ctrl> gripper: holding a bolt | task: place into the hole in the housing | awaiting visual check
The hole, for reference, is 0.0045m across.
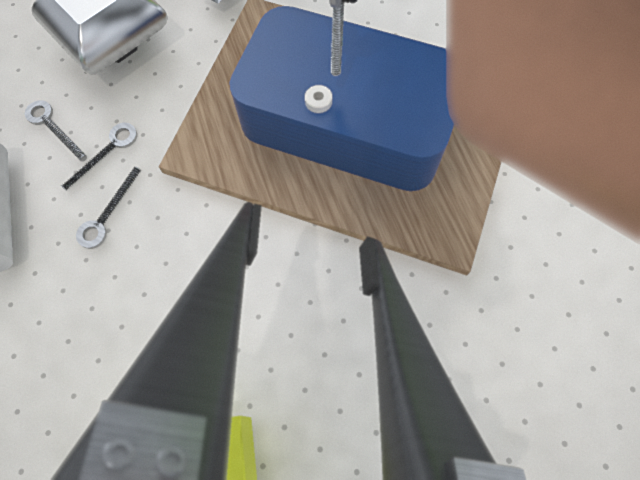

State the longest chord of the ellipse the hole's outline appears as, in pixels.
11 px
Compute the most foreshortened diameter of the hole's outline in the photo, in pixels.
9 px
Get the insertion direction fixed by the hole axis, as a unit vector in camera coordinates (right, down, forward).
[0.03, 0.35, 0.94]
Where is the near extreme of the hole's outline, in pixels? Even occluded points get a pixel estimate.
(318, 100)
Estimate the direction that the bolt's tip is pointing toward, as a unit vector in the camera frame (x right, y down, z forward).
[0.00, 0.47, 0.88]
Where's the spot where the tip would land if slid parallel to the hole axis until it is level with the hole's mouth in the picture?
(335, 87)
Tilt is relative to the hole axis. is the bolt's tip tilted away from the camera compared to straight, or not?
no
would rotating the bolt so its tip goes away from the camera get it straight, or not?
yes
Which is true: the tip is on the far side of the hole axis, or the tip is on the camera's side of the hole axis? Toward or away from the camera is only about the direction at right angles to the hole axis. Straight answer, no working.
Far side
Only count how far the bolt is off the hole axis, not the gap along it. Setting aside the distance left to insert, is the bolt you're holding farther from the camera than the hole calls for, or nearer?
Farther
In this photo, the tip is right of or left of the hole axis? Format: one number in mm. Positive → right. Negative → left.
7.0
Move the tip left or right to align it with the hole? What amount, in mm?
Left, 7.0 mm
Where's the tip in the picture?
(335, 72)
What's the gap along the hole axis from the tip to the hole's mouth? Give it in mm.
9.6 mm
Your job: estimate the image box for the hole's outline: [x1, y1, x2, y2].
[312, 91, 323, 100]
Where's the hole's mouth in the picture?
(318, 95)
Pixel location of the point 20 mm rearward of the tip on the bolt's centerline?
(337, 30)
